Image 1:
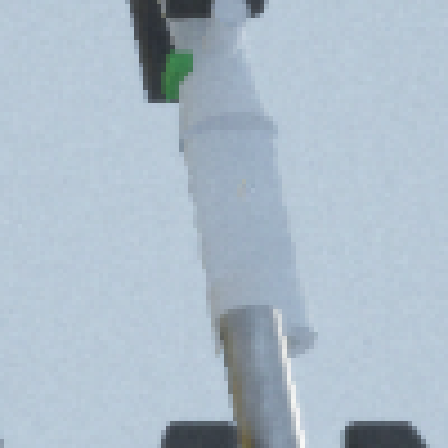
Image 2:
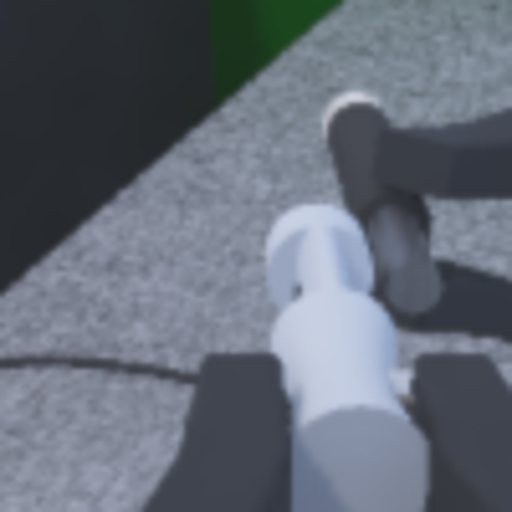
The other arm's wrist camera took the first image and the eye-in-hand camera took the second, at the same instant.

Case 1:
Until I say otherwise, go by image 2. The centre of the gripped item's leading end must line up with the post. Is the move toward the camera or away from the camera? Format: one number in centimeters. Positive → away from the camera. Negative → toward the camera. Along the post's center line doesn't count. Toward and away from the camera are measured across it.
0.98
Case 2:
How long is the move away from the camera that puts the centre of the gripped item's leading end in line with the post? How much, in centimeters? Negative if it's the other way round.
0.98
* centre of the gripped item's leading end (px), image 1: (266, 348)
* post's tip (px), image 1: (248, 317)
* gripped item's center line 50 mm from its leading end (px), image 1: (212, 57)
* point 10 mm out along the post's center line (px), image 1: (235, 249)
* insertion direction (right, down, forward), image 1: [0.14, 0.90, -0.40]
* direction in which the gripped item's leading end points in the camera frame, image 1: [0.14, 0.90, -0.40]
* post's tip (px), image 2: (414, 288)
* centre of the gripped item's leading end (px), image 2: (315, 252)
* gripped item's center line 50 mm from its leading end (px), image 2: (344, 403)
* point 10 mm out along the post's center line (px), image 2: (423, 313)
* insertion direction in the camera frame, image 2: [-0.02, -0.33, 0.94]
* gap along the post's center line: 0.15 cm
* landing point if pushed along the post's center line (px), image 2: (315, 248)
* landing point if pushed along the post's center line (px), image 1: (268, 357)
